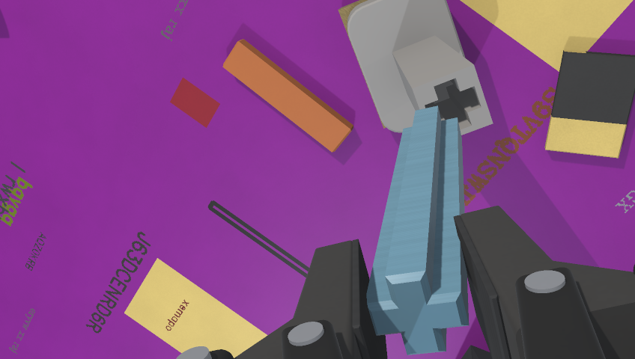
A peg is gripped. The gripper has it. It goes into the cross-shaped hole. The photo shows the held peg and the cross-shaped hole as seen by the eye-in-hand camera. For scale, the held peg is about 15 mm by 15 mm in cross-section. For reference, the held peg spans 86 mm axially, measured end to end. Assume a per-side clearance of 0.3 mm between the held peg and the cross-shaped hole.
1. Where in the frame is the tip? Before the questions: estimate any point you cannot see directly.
[432, 132]

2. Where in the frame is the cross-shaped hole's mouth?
[452, 106]

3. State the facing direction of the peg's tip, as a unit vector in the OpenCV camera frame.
[0.20, -0.40, 0.89]

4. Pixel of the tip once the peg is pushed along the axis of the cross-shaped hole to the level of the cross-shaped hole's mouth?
[424, 117]

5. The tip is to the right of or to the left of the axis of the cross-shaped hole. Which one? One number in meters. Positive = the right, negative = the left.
-0.008

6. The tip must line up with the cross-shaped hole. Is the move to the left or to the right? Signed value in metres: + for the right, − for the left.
0.008

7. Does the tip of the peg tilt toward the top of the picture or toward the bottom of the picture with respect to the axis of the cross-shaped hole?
up

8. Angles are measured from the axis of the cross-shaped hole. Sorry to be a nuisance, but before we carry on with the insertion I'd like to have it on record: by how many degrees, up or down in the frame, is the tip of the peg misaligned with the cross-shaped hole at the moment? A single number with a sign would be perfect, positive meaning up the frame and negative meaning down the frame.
+5°

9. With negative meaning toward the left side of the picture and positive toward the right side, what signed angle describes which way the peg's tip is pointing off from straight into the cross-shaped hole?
+9°

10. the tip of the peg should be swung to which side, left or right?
left

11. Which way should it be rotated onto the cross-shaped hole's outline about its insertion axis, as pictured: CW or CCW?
CCW

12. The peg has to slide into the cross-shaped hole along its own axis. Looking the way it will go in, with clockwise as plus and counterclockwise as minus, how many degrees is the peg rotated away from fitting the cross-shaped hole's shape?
+7°

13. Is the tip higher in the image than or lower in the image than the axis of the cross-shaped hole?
lower

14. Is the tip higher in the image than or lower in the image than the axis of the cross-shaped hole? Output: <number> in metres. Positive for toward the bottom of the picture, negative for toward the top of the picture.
0.004

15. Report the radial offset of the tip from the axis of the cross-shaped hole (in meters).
0.009
